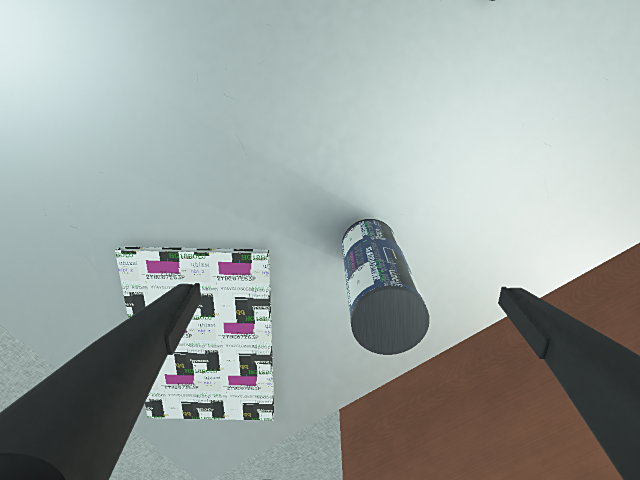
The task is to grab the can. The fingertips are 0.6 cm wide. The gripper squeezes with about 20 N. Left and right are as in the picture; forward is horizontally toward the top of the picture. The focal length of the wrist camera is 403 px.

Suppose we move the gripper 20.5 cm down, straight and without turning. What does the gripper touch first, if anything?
Nothing

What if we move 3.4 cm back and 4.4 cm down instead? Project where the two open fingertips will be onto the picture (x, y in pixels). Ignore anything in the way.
[236, 307] and [446, 310]

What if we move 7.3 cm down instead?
[242, 215] and [438, 217]

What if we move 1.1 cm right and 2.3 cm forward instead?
[228, 225] and [549, 229]

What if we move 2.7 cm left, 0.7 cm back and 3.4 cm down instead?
[159, 264] and [396, 267]
